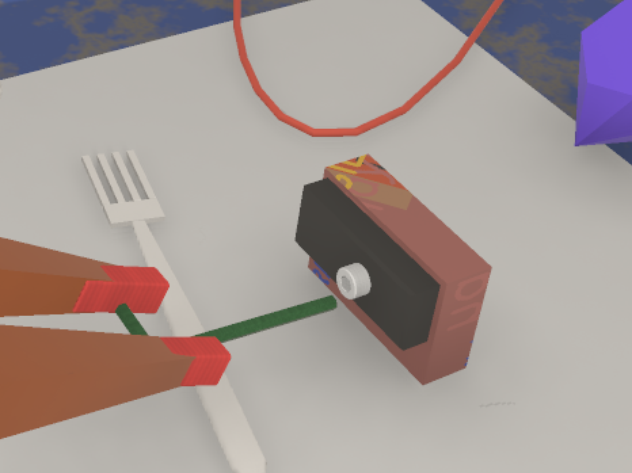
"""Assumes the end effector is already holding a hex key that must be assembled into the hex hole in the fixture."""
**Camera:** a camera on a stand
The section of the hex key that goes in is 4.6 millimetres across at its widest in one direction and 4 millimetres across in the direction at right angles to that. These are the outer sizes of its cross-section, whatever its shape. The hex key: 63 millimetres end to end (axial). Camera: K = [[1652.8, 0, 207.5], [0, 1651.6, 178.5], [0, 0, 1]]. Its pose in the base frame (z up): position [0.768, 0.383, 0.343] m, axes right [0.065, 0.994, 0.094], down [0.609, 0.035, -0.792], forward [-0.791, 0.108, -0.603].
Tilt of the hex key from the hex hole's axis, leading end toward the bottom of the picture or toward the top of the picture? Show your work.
Leading end at x=333, y=302
30 mm back along its center line: x=246, y=327
If it were straight, that would be at x=250, y=332
The difference has a component of 5.5 px toward the top of the picture
At about 3.46 px/mm, that's 5.5 / 3.46 = 1.6 mm
Its tail end leans asin(1.6 / 30) = 3° that way, so its leading end points toward the bottom of the picture
So: down

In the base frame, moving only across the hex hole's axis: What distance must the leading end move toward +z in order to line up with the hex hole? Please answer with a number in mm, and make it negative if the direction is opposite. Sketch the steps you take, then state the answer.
Move toward the bottom of the picture ≈ -3.9 mm, along [0.66, 0.36, -0.66]
Move further from the camera ≈ -5.4 mm, along [-0.58, -0.31, -0.76]
z: -3.9 × -0.66 + -5.4 × -0.76 = 6.7 mm
So: 6.7

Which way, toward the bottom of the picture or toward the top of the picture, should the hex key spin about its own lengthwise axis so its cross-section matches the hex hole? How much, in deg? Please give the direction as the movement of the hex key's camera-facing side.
Can't tell exactly from this view: probably between 13 degrees up and 26 degrees down. A closer look or another angle would help.

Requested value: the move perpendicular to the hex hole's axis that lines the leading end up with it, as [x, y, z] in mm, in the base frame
[0.6, 0.3, 6.6]

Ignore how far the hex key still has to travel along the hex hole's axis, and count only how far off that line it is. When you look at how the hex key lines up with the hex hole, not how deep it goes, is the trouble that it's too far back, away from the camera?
Yes

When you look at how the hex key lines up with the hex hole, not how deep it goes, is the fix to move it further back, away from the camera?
No

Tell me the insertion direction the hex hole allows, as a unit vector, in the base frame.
[-0.48, 0.88, 0.00]

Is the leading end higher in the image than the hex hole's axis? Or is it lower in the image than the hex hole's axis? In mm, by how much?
lower, 3.9 mm

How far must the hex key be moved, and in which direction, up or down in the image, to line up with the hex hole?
3.9 mm up

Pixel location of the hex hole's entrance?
x=345, y=284

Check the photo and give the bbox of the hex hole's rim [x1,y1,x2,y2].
[340, 275, 350, 292]

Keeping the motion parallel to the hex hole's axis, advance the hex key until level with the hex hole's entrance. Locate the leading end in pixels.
x=341, y=299
